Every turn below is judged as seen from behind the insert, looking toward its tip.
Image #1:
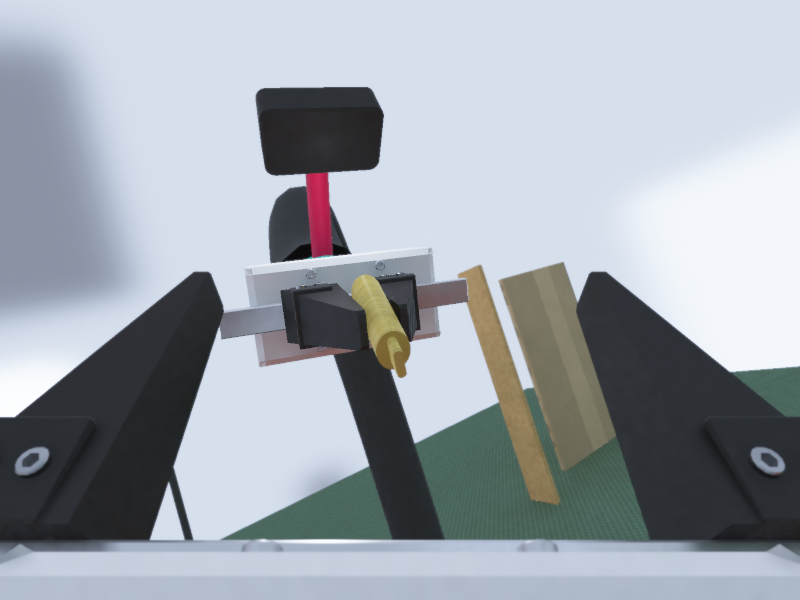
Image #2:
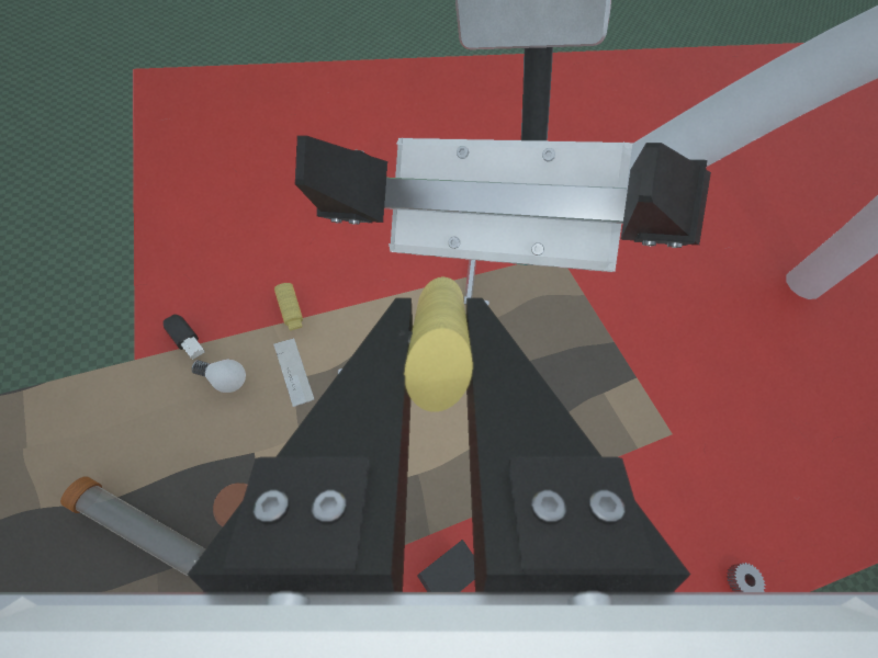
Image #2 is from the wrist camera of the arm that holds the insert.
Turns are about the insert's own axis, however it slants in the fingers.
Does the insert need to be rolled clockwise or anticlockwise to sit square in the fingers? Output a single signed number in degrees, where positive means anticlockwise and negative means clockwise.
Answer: 11
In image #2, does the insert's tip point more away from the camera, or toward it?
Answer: Away
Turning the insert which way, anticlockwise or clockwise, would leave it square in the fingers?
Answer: Anticlockwise
